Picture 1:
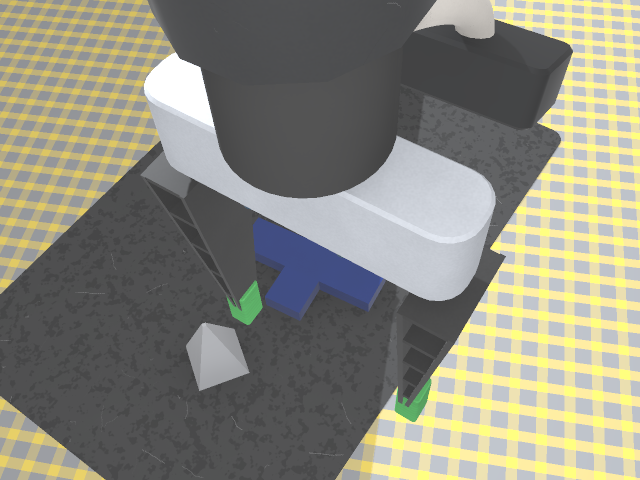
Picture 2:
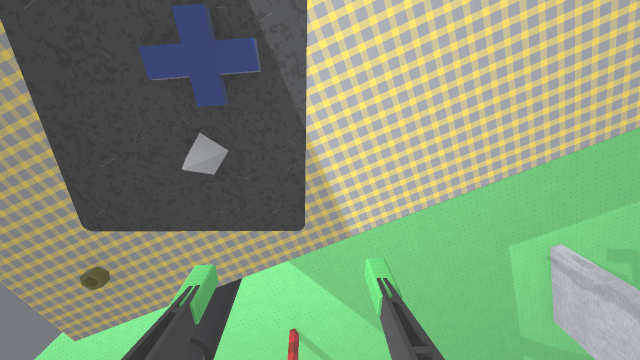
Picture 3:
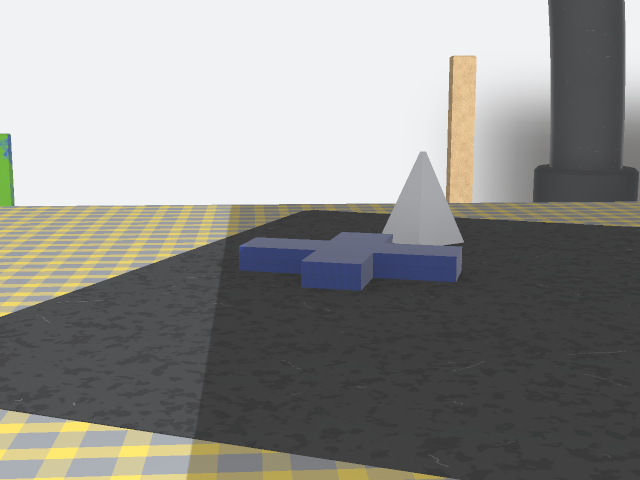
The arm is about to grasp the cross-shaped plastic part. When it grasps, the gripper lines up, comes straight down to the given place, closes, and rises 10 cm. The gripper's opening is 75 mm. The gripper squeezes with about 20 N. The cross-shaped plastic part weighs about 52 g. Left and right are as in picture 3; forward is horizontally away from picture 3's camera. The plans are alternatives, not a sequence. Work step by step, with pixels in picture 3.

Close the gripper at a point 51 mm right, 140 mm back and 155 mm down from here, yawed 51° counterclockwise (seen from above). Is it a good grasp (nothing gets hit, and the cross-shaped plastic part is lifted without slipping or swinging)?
Open fingertips: [284, 248] and [408, 235]
Their height above the table: 15 mm
Way in: clear.
Between the pads: nothing. They close 3 mm short of it.
Answer: No.

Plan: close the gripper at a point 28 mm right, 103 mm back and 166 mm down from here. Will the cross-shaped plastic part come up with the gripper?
Open fingertips: [239, 244] and [370, 253]
Their height above the table: 4 mm
Way in: a finger hits the cross-shaped plastic part at [369, 240].
Answer: No

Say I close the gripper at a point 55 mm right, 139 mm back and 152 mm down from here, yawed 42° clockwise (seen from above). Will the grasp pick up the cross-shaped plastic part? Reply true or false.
Open fingertips: [319, 224] and [398, 245]
Their height above the table: 18 mm
Way in: clear.
Between the pads: nothing. They close 6 mm short of it.
Answer: false
